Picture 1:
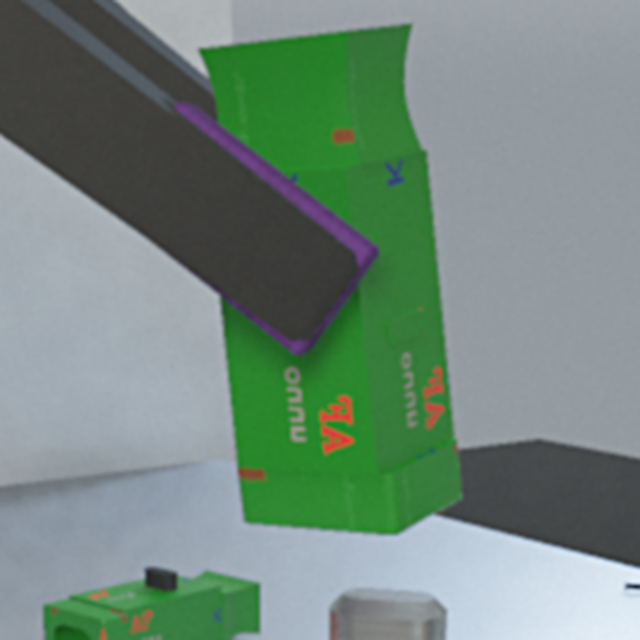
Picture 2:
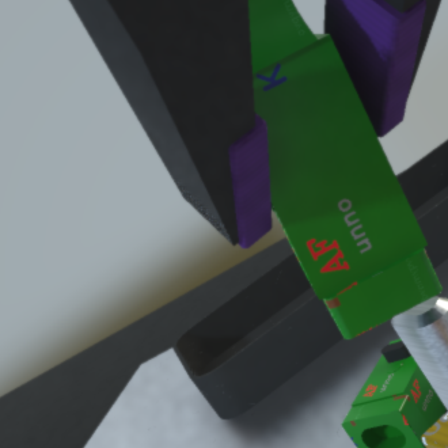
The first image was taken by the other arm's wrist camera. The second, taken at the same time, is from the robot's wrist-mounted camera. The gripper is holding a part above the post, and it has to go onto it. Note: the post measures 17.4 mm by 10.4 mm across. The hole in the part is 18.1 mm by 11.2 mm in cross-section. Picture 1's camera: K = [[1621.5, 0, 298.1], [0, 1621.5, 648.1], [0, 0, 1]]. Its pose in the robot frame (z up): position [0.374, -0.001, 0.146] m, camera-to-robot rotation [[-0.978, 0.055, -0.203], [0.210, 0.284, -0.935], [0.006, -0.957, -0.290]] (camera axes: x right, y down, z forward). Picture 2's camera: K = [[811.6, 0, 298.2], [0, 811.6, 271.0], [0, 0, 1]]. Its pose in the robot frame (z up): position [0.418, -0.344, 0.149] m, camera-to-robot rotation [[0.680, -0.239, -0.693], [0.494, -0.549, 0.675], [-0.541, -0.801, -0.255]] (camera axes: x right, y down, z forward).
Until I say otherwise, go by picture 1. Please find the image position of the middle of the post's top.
(388, 595)

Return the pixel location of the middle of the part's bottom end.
(352, 510)

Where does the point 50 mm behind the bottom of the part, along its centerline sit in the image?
(317, 161)

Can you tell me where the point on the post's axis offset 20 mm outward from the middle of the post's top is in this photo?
(391, 457)

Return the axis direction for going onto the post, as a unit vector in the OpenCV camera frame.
[-0.01, 0.96, 0.29]

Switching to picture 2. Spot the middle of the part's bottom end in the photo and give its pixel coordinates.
(378, 294)

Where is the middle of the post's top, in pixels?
(415, 305)

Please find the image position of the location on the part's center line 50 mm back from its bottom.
(265, 60)

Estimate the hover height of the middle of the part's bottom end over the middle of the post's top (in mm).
10 mm

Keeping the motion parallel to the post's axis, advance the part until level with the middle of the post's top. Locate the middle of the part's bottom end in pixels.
(404, 334)

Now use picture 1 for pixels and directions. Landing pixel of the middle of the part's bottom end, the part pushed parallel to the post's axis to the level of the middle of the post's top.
(351, 577)

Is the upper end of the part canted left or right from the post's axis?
Left

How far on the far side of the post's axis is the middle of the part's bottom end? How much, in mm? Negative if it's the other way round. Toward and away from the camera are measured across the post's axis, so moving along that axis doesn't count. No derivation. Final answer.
10

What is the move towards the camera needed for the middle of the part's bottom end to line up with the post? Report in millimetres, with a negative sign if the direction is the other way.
10

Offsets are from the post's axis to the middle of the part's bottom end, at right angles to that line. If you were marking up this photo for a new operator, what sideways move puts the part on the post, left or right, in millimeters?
Right, 5 mm

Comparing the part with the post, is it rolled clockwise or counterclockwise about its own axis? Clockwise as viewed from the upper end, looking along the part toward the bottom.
Clockwise

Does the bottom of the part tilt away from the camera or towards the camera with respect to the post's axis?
Away

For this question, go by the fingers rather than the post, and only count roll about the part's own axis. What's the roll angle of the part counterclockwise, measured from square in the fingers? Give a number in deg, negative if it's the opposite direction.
-21
